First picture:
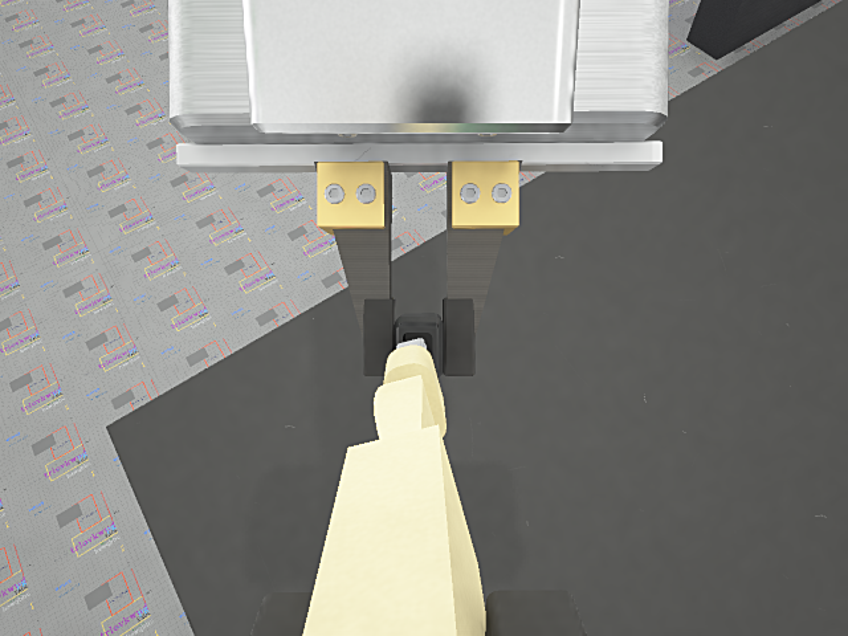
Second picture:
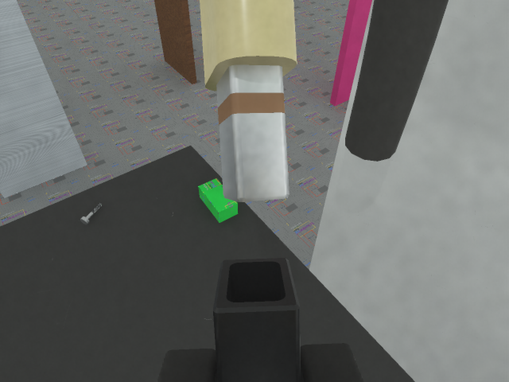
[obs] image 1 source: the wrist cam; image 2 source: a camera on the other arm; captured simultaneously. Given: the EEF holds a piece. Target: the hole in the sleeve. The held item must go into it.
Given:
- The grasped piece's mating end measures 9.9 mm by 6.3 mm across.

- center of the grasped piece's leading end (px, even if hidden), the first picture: [415, 360]
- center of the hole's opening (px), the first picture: [417, 354]
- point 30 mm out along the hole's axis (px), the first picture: [414, 372]
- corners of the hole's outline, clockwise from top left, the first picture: [402, 332], [432, 332], [432, 377], [402, 377]
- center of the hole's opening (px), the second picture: [255, 279]
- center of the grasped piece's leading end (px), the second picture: [254, 198]
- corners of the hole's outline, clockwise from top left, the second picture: [230, 262], [279, 261], [286, 300], [225, 302]
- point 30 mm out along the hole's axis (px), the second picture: [246, 36]
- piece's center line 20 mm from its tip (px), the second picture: [244, 35]
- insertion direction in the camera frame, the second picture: [0.03, 0.97, 0.23]
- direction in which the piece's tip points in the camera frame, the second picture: [0.06, 1.00, 0.04]
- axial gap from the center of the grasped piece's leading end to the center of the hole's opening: 11 mm
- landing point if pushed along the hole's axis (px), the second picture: [256, 279]
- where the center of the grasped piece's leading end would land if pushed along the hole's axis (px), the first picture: [416, 355]
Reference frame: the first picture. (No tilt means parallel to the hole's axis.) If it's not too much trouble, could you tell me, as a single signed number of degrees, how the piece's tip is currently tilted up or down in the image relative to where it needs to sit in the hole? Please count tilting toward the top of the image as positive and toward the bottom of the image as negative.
+11°
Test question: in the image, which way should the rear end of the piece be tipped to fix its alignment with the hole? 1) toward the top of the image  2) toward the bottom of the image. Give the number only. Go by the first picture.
1
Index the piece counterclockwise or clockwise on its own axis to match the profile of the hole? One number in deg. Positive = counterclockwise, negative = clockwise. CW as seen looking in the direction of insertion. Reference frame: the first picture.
-15
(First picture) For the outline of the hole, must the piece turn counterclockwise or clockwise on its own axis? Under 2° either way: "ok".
clockwise
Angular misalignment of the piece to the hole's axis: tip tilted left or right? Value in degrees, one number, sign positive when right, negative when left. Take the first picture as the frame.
-1
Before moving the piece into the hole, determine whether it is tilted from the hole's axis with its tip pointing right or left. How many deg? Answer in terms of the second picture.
right, 1°
